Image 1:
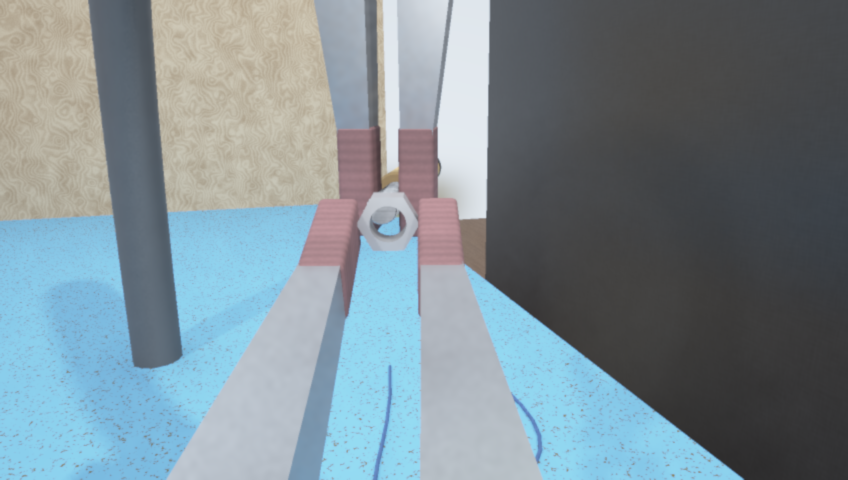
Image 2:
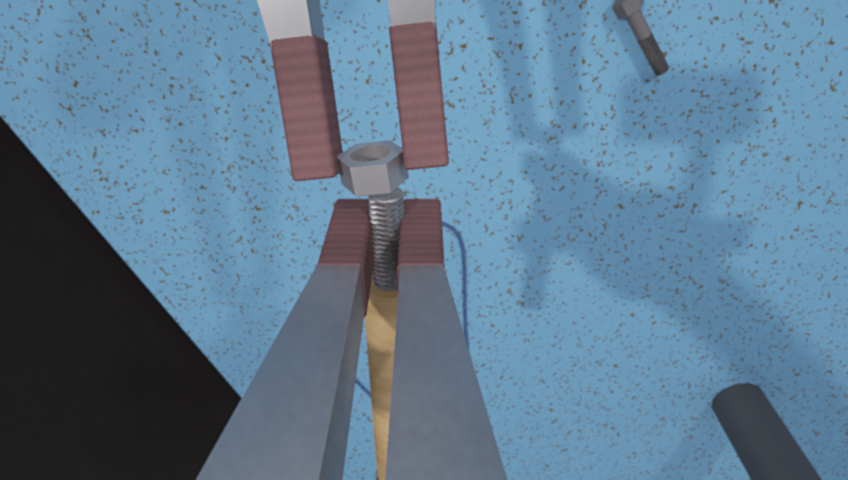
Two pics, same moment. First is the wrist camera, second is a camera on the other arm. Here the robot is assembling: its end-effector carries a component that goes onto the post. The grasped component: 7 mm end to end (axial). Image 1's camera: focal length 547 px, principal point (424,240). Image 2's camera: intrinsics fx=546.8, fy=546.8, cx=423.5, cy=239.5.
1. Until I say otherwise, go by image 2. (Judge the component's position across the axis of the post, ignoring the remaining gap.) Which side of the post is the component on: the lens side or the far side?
the far side
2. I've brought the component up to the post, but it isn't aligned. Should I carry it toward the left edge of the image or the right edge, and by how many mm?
The right edge, 2 mm
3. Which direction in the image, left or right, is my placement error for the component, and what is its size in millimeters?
Left, 2 mm
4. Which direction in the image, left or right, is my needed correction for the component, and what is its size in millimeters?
Right, 2 mm
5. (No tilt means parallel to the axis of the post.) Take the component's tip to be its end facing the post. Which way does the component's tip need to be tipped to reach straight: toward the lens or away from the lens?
Away from the lens, by 2°.
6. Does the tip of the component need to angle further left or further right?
Further left
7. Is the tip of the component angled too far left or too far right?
Too far right
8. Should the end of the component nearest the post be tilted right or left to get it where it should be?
left
